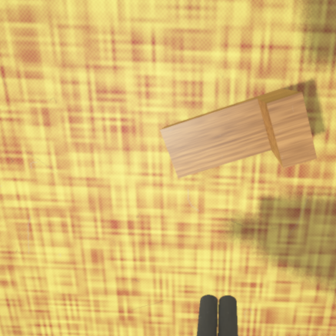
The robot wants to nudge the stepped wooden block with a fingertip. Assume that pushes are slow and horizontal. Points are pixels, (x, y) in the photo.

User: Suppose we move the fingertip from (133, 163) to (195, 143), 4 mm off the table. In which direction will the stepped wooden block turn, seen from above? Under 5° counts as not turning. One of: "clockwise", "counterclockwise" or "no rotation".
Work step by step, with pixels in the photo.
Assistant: In the photo, it goes mostly right.
The center of mass is at (248, 131). Projected to the push's height, it's at (246, 127).
The push's line passes through the center of mass.
Pushing right, through the center of mass, slides it with almost no turn.
Answer: no rotation
